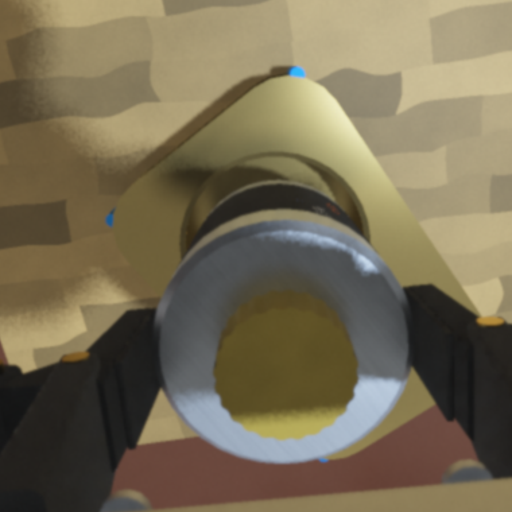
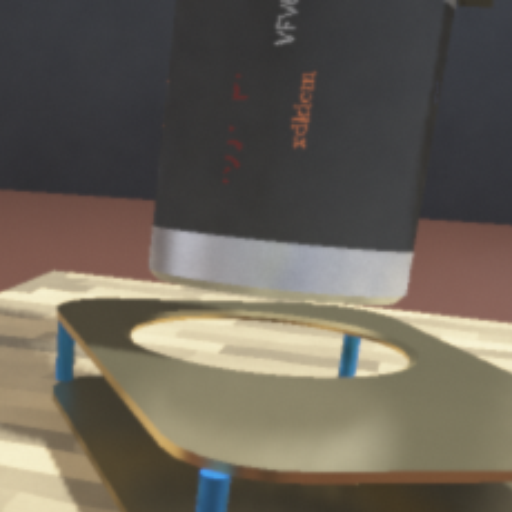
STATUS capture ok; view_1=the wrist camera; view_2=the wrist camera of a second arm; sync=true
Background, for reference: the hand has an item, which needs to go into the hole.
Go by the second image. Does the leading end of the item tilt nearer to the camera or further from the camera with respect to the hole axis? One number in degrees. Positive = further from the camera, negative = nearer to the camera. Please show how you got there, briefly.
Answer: If it were straight, the item would be seen about 81° from end-on
It's seen about 86° from end-on
Its rear end leans 86 - 81 = 5° further from the camera, so its leading end points nearer to the camera
So: -5
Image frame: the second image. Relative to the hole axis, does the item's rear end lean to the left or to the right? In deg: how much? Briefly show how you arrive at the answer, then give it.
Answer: Leading end at [274, 288]
50 mm back along its center line: [305, 60]
If it were straight, that would be at [302, 58]
The difference has a component of 3.1 px to the right
At about 4.58 px/mm, that's 3.1 / 4.58 = 0.7 mm
Its rear end leans asin(0.7 / 50) = 1° that way, so its leading end points to the left
So: right, 1°
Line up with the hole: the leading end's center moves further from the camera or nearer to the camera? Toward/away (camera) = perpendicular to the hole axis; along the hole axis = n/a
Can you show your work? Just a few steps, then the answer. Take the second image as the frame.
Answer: The second image: leading end at [274, 288], hole at [268, 339]
The first image: leading end at [277, 265], hole at [275, 248]
Let g be the gap along the axis, d the offset away from the second image's camera, and s the offset to the right in the second image
s ≈ -0.2 mm
In the second image it looks 11.9 mm out along the axis: 0.98 g + 0.2 d = 11.9
In the first image it looks 6.1 mm out along the axis: 0.31 g - 0.93 d - 0.18 s = 6.1
Solving: g = 12.6 mm, d = -2.3 mm
So: further
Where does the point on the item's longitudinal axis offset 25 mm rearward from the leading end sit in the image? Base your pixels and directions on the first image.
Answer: [279, 285]
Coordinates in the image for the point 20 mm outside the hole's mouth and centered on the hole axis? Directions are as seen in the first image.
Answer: [277, 266]
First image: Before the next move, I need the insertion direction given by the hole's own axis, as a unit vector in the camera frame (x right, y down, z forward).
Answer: [-0.04, -0.37, 0.93]
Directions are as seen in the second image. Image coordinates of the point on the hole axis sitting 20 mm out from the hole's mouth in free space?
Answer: [279, 255]
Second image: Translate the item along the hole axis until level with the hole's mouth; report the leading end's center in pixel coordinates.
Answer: [267, 341]
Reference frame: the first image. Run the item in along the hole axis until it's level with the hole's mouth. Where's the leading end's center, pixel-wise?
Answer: [276, 253]
